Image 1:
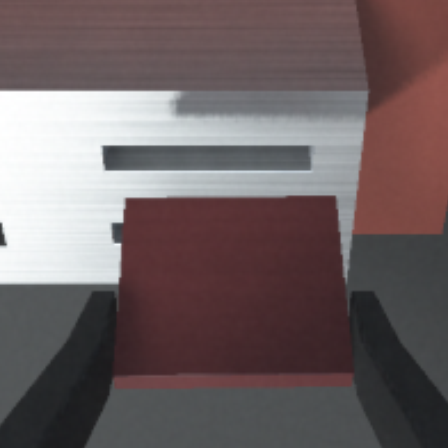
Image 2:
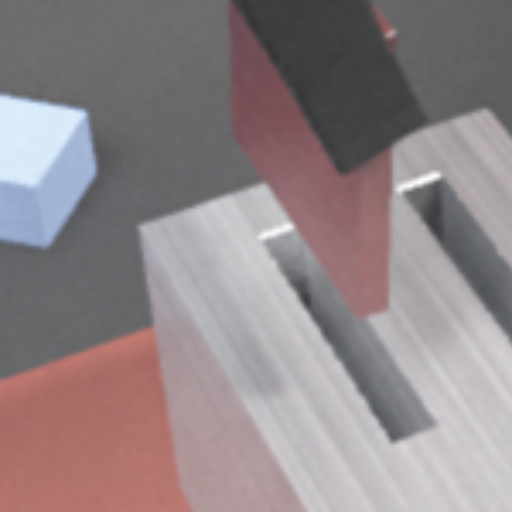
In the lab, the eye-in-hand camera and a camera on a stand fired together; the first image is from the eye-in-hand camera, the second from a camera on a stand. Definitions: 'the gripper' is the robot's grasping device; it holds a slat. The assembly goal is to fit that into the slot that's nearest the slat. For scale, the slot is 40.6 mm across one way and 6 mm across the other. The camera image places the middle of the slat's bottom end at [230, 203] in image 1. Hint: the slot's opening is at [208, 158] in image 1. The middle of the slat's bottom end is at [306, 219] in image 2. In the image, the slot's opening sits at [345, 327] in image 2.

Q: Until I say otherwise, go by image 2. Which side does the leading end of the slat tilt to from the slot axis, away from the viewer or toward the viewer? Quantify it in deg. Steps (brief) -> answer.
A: If it were straight, the slat would be seen about 48° from end-on
It's seen about 50° from end-on
Its back end leans 50 - 48 = 2° away from the viewer, so its leading end points toward the viewer
Final answer: toward, 2°
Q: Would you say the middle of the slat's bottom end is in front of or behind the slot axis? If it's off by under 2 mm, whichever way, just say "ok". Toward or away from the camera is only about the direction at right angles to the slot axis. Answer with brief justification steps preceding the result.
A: Image 2: leading end at [306, 219], slot at [345, 327]
Image 1: leading end at [230, 203], slot at [208, 158]
Let g be the gap along the axis, d the offset away from image 2's camera, and s the offset to the right in image 2
s ≈ -3.5 mm
In image 2 it looks 13.4 mm out along the axis: 0.71 g + 0.7 d + 0.01 s = 13.4
In image 1 it looks 4.3 mm across the axis (right is positive): 0.95 d - 0.31 s = 4.3
Solving: g = 15.6 mm, d = 3.4 mm
Final answer: behind
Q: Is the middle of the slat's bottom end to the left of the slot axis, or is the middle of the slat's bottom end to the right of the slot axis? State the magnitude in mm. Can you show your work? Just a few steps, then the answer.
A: Leading end at [306, 219], slot at [345, 327]
Gap along the axis ≈ 15.4 mm
Pushed straight in, it lands at [315, 310]
Its miss has a component of 28.1 px to the left
Scale that way ≈ 8.11 px/mm
Offset = 28.1 / 8.11 = 3.5 mm
Final answer: left, 3.5 mm
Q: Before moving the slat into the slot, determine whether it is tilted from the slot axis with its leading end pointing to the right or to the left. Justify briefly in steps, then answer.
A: Leading end at [306, 219]
10 mm back along its center line: [306, 154]
If it were straight, that would be at [300, 157]
The difference has a component of 6.5 px to the right
At about 8.55 px/mm, that's 6.5 / 8.55 = 0.8 mm
Its back end leans asin(0.8 / 10) = 5° that way, so its leading end points to the left
Final answer: left
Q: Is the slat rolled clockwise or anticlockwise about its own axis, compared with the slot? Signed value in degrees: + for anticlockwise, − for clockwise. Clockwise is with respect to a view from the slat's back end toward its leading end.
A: 0
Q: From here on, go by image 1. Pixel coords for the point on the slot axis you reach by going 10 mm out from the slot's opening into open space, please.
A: [207, 192]
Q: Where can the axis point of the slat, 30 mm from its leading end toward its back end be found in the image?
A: [232, 333]
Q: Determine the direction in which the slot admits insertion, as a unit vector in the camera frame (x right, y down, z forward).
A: [0.00, -0.75, 0.66]
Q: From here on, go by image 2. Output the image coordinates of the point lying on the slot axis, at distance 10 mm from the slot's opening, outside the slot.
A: [340, 268]
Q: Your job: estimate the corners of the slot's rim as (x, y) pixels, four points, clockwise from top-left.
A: [259, 237], [302, 222], [438, 424], [392, 442]
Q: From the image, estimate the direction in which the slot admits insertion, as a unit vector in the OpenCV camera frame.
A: [-0.03, 0.77, 0.64]
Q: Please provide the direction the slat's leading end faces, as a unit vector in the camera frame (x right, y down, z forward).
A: [-0.10, 0.80, 0.59]
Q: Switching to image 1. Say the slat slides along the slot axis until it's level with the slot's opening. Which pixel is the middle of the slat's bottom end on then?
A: [230, 150]
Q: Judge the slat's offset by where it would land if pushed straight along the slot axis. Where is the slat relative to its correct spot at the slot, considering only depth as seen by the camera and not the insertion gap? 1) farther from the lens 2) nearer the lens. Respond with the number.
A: 2
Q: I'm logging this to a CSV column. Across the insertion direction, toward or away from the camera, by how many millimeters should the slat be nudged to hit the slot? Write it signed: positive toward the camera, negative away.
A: -2.2
